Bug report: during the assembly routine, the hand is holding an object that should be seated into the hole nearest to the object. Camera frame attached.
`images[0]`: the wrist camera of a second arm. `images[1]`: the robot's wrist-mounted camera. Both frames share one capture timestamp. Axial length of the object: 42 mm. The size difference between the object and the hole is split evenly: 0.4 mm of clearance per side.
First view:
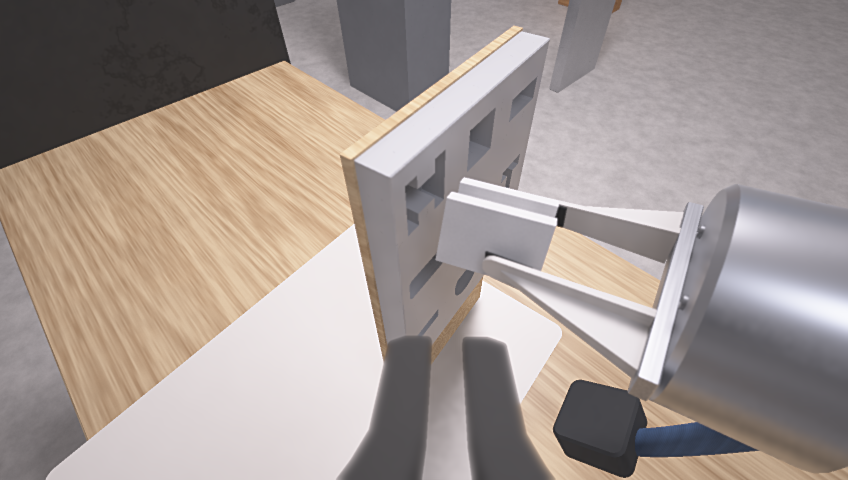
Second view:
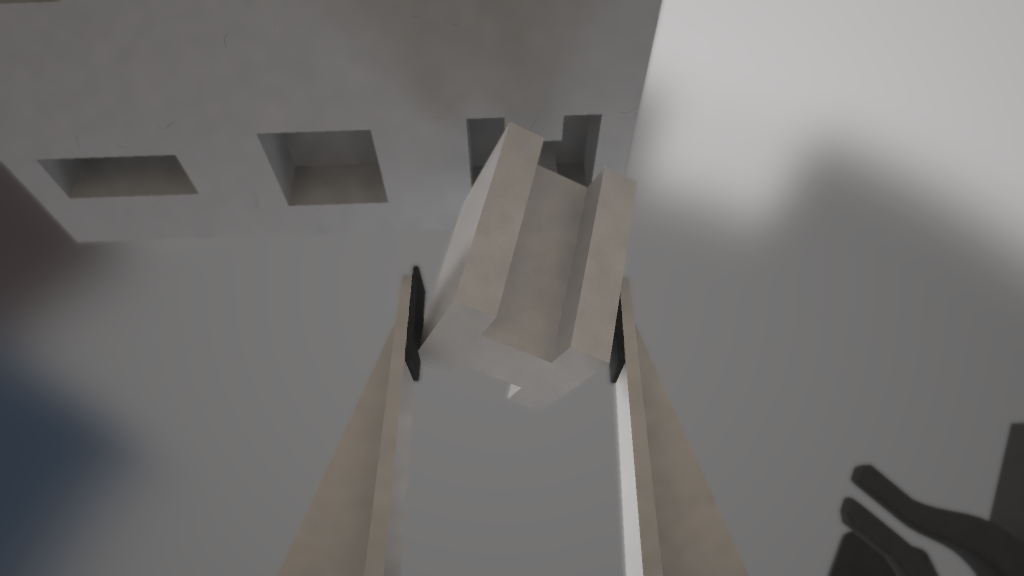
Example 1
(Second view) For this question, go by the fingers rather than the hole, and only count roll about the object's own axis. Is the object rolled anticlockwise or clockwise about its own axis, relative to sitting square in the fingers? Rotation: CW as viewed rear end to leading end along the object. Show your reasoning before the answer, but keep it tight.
Across its leading end, its midline runs from (484, 165) to (602, 218)
Square in the fingers, that would run from (480, 182) to (610, 203)
So it's rolled about 23° clockwise
So: Clockwise

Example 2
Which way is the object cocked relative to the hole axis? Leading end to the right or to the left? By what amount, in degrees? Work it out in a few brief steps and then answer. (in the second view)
Leading end at (544, 192)
30 mm back along its center line: (515, 309)
If it were straight, that would be at (555, 314)
The difference has a component of 39.2 px to the left
At about 5.26 px/mm, that's 39.2 / 5.26 = 7.5 mm
Its rear end leans asin(7.5 / 30) = 14° that way, so its leading end points to the right
So: 14 degrees right

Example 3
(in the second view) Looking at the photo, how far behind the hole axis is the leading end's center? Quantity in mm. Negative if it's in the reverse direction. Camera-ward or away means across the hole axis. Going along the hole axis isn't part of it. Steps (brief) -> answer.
The second view: leading end at (544, 192), hole at (532, 163)
The first view: leading end at (450, 217), hole at (426, 193)
Let g be the gap along the axis, d the offset away from the second view's camera, and s the offset to the right in the second view
s ≈ 2.2 mm
In the second view it looks 6.4 mm out along the axis: 0.74 g + 0.67 d - 0.01 s = 6.4
In the first view it looks 13.6 mm out along the axis: 0.9 g - 0.34 d - 0.26 s = 13.6
Solving: g = 13.7 mm, d = -5.5 mm
So: -5.5

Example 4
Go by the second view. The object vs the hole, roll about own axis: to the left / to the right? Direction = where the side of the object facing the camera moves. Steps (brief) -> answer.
Across its leading end, its midline runs from (484, 165) to (602, 218)
Matched to the hole, that would run from (480, 182) to (610, 203)
So it's rolled about 22° to the right
So: Right

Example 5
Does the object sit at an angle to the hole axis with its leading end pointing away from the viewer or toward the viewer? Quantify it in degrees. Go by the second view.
3 degrees away

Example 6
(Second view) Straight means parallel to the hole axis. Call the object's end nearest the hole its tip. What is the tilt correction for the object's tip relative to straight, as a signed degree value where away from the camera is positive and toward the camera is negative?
-3°
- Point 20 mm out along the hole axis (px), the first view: (465, 211)
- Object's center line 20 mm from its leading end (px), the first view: (495, 229)
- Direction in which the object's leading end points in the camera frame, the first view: [-0.94, -0.27, 0.22]
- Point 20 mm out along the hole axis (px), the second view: (537, 232)
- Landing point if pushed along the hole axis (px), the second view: (540, 146)
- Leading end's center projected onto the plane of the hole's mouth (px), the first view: (424, 205)

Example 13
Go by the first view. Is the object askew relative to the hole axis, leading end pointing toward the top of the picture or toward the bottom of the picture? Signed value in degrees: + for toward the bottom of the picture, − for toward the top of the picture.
10

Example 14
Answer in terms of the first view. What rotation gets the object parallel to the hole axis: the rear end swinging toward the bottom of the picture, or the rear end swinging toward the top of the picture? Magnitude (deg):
10 degrees down
